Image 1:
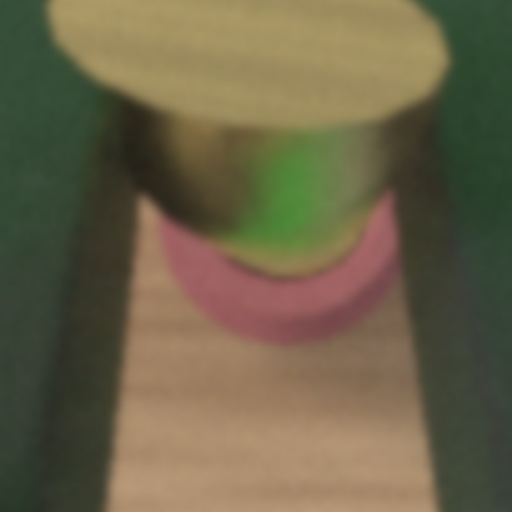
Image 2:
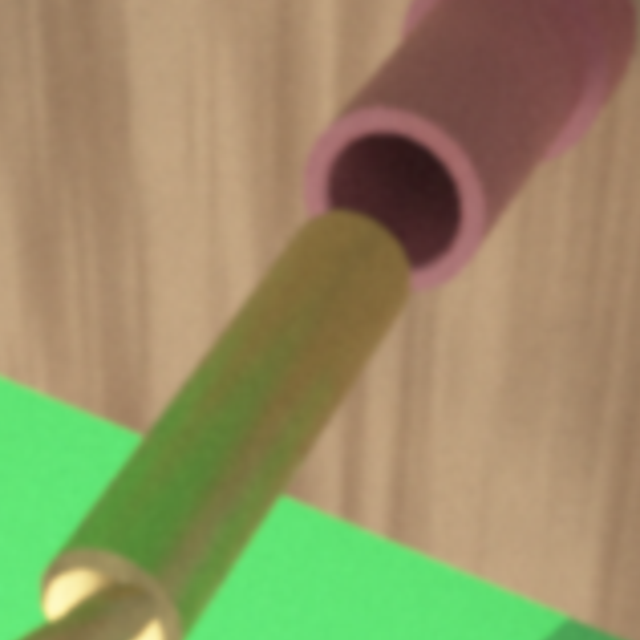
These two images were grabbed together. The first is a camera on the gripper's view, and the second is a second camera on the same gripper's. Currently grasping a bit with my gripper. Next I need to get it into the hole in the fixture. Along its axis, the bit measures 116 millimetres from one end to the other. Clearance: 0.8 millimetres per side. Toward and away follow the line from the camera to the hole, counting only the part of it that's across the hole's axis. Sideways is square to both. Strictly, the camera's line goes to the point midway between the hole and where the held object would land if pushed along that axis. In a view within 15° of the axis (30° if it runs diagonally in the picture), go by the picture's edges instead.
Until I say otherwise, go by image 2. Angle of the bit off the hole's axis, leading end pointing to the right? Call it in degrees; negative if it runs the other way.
-1.7
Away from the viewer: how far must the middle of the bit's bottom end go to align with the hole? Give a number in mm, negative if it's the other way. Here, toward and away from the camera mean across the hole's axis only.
+0.5
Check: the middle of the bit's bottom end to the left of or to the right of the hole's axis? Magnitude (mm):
0.7 mm right
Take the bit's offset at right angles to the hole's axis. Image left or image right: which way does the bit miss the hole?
Image right
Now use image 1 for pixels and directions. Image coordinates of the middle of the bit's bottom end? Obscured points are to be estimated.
(290, 192)
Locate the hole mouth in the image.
(288, 190)
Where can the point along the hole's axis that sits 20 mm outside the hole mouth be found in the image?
(290, 171)
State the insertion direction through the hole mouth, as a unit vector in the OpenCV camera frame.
[0.02, 0.22, 0.98]
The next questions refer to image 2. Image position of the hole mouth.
(392, 202)
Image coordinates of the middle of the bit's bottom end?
(353, 266)
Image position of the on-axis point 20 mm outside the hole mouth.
(307, 311)
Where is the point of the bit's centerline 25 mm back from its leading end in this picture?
(244, 421)
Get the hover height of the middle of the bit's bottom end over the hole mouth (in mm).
11.7
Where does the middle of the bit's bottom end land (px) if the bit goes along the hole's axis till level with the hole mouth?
(401, 204)
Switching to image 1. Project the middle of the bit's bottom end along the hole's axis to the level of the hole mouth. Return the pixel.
(288, 203)
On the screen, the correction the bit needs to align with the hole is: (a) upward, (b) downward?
(a) upward
